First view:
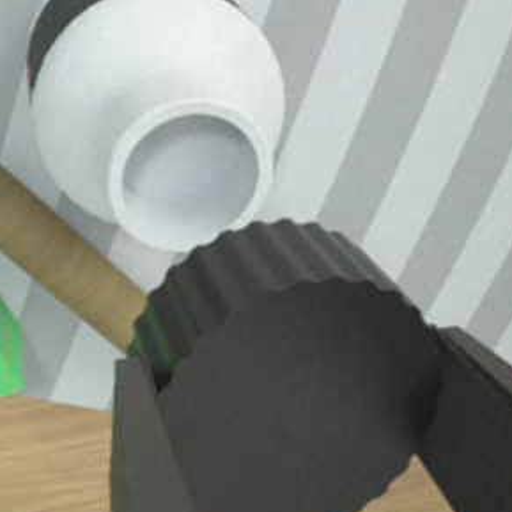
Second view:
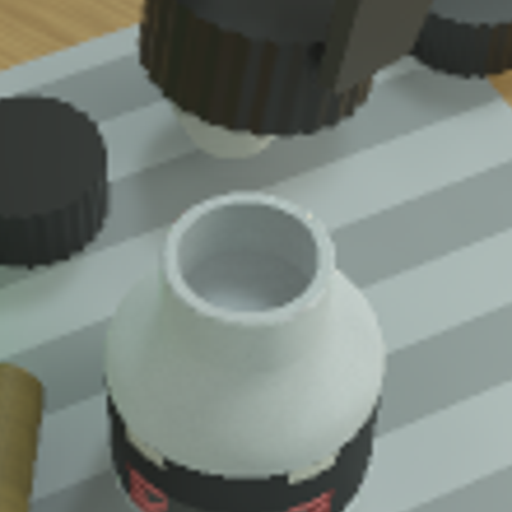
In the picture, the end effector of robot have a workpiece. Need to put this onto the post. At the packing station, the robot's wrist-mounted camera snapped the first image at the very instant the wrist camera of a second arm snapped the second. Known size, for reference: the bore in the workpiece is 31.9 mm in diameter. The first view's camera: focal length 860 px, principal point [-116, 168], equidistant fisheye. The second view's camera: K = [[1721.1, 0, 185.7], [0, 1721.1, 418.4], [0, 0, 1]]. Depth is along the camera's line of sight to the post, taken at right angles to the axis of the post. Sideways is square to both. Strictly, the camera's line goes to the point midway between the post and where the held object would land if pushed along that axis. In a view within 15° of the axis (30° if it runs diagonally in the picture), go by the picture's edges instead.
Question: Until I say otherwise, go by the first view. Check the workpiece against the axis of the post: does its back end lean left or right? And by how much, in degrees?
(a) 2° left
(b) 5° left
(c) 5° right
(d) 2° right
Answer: c
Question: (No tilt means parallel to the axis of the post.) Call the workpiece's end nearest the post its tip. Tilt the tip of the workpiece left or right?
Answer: Right
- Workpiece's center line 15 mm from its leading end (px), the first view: [296, 413]
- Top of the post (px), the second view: [247, 256]
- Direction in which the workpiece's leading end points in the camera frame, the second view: [-0.13, 0.64, 0.76]
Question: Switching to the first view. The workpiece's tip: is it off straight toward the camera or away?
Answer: Away, by 8°.
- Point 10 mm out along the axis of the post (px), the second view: [249, 219]
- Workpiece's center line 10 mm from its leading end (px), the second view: [267, 5]
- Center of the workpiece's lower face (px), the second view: [256, 58]
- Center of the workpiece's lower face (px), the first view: [261, 350]
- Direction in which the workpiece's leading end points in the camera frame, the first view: [0.10, -0.31, 0.95]
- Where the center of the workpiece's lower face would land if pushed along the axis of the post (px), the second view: [248, 255]
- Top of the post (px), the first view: [191, 180]
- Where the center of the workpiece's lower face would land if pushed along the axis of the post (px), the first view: [191, 179]
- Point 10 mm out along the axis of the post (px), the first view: [203, 208]
